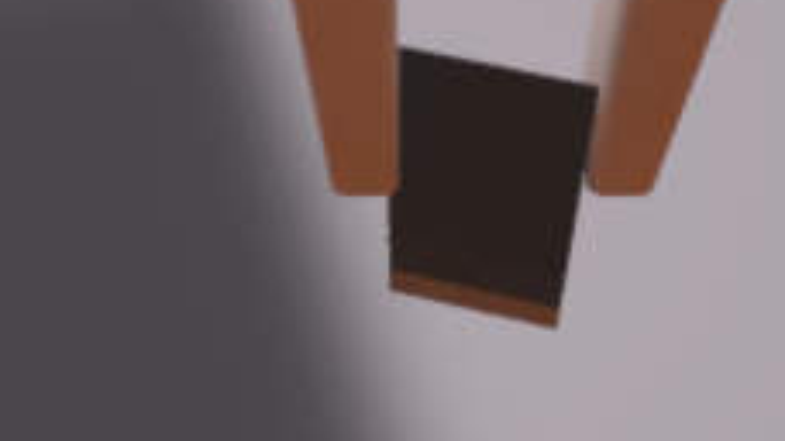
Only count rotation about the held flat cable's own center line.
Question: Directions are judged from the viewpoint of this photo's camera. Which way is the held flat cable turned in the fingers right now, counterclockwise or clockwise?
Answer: Clockwise
